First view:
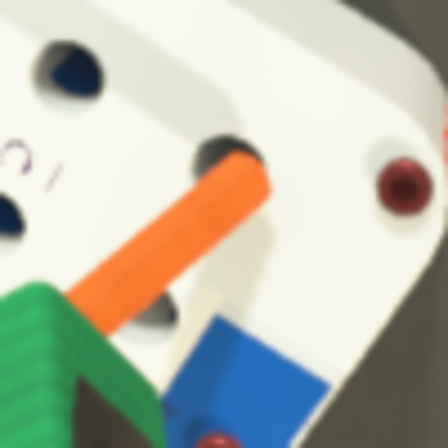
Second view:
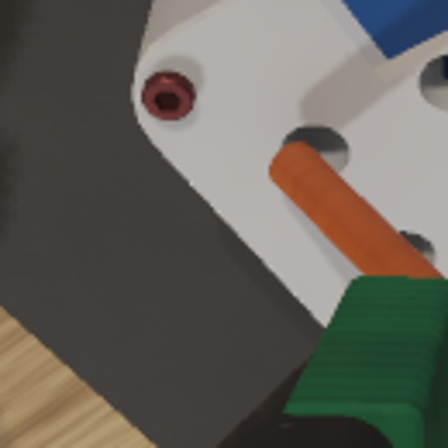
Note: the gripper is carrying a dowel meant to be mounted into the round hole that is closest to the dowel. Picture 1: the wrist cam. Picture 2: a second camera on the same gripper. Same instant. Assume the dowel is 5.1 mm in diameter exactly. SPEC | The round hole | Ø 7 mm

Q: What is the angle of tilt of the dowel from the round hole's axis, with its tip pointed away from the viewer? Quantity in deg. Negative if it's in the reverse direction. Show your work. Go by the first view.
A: Tip at (251, 176)
10 mm back along its center line: (178, 237)
If it were straight, that would be at (233, 216)
The difference has a component of 50.8 px away from the viewer
At about 11.31 px/mm, that's 50.8 / 11.31 = 4.5 mm
Its tail end leans asin(4.5 / 10) = 27° that way, so its tip points toward the viewer
Answer: -27
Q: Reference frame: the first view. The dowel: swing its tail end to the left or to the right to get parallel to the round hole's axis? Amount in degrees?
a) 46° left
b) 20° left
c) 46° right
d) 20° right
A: d
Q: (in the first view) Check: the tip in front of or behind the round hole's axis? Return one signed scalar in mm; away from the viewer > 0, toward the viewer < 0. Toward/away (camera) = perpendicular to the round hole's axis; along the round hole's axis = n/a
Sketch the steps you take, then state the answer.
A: The first view: tip at (251, 176), round hole at (228, 172)
The second view: tip at (289, 161), round hole at (315, 153)
Let g be the gap along the axis, d the offset away from the first view's camera, and s the offset to the right in the first view
s ≈ 2.0 mm
In the first view it looks -0.6 mm out along the axis: 0.36 g + 0.93 d - 0.02 s = -0.6
In the second view it looks 1.1 mm out along the axis: 0.62 g - 0.56 d - 0.56 s = 1.1
Solving: g = 2.3 mm, d = -1.5 mm
Answer: -1.5
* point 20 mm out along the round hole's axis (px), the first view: (186, 258)
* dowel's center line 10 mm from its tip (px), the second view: (342, 215)
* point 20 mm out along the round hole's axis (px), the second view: (302, 289)
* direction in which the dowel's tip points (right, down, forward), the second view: [-0.60, -0.51, 0.61]
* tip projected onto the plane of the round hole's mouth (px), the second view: (290, 148)
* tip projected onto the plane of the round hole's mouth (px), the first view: (255, 168)
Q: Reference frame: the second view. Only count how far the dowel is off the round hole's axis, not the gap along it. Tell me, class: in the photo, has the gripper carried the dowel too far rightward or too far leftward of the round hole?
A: It has carried it too far leftward.
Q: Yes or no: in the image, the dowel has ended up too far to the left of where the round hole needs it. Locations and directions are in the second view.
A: Yes
